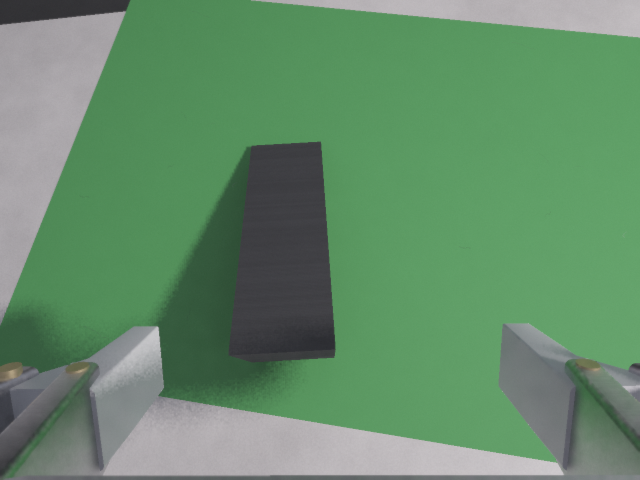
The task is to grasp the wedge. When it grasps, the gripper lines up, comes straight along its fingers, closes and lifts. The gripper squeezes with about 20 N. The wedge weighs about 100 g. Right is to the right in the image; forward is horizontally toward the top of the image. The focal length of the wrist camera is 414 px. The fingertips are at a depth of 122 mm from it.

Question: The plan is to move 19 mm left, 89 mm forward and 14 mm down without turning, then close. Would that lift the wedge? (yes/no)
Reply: no

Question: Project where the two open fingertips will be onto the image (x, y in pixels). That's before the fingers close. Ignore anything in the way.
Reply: (157, 129) and (406, 125)

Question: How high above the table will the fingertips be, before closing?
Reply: 59 mm

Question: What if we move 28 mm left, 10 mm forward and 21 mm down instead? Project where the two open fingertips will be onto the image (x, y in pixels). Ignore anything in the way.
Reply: (108, 331) and (391, 329)

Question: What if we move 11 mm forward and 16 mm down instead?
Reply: (183, 328) and (477, 325)

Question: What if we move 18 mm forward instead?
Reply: (168, 297) and (491, 294)

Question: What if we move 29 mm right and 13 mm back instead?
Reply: (254, 403) and (609, 402)

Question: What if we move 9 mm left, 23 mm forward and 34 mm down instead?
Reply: (179, 303) and (435, 301)

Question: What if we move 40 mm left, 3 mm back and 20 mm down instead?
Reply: (66, 370) and (358, 368)
